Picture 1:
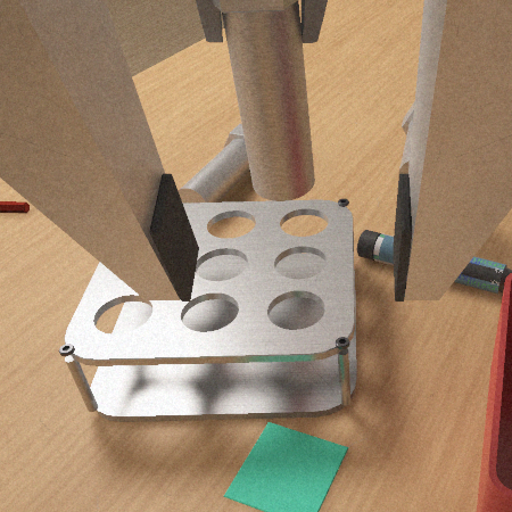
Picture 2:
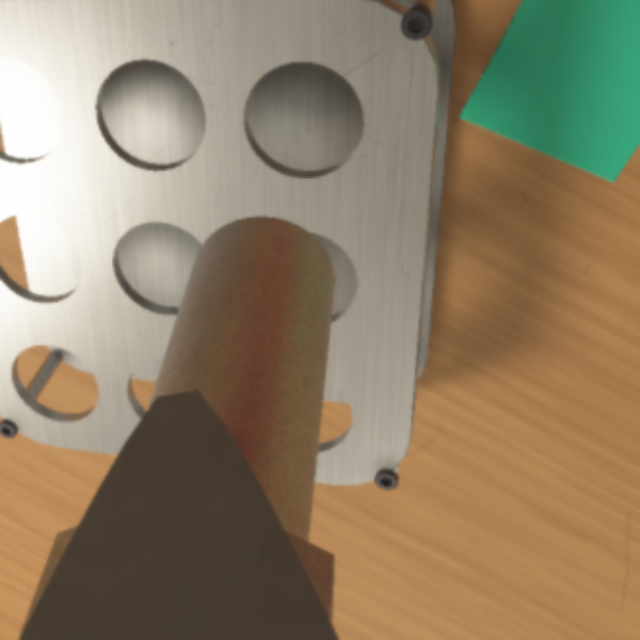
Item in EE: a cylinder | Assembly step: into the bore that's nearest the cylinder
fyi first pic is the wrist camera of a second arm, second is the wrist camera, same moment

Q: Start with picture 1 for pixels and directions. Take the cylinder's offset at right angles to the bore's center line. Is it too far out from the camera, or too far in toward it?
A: Too far in toward the camera, 7.7 mm.
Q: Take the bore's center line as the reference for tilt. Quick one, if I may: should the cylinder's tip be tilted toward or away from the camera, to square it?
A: Toward
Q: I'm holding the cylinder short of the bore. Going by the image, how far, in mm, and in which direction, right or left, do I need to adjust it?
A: 0.9 mm, left
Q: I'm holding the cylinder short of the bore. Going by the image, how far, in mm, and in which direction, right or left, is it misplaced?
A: 0.9 mm, right
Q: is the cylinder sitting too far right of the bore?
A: yes
